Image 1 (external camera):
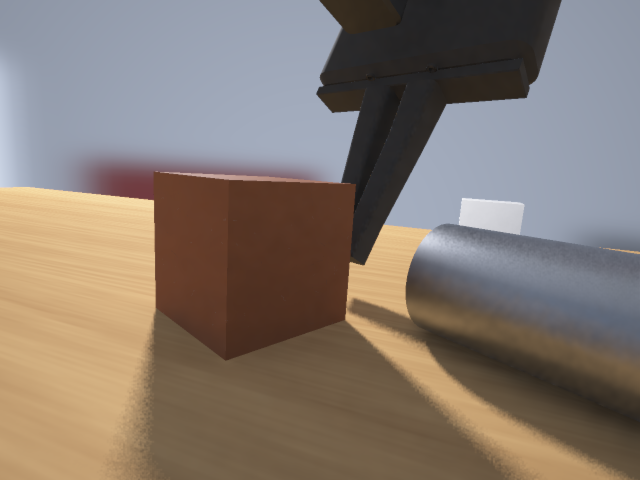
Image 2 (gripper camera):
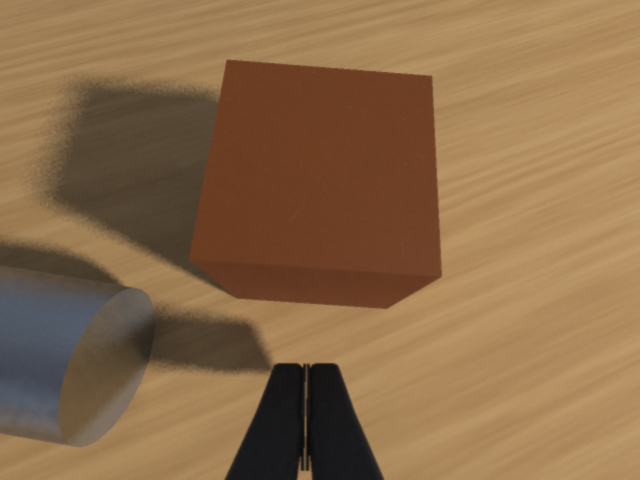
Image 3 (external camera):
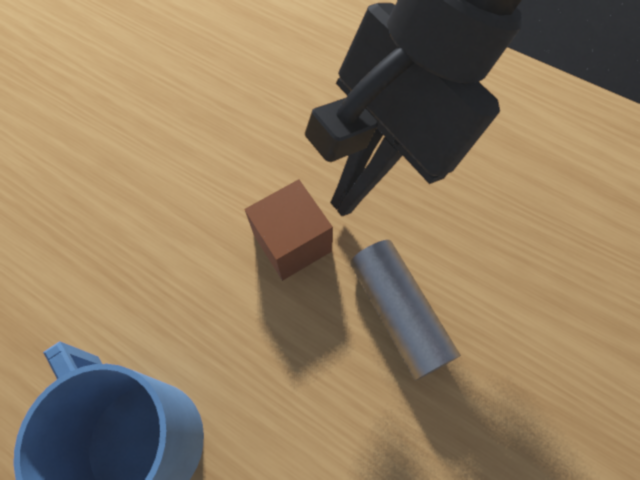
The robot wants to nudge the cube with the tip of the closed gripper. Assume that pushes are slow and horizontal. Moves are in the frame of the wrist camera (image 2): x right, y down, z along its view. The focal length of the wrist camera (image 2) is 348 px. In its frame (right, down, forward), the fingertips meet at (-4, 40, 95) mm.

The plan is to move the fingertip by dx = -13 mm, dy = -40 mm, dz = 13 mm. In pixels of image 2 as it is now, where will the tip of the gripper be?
(266, 241)

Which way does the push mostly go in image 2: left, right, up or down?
up

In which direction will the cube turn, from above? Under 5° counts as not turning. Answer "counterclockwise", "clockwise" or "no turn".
clockwise

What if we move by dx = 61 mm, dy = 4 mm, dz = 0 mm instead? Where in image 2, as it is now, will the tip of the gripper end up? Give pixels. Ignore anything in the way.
(528, 401)
